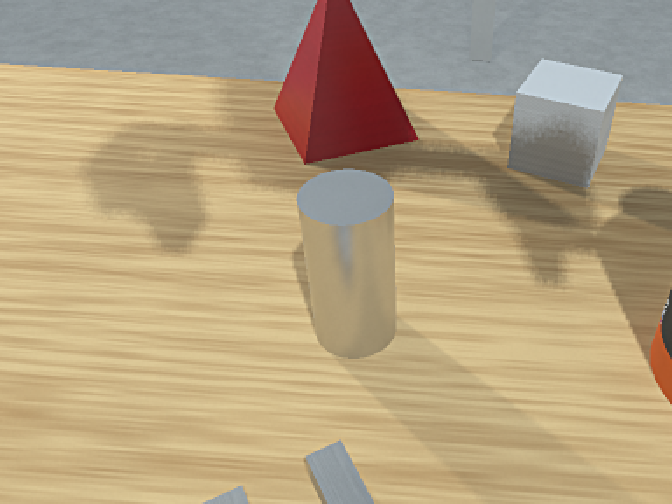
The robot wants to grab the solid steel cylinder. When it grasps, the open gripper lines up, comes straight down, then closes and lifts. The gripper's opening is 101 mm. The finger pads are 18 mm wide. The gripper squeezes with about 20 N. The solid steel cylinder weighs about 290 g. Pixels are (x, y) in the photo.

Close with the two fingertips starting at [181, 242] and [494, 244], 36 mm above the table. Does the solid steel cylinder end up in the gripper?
Yes.
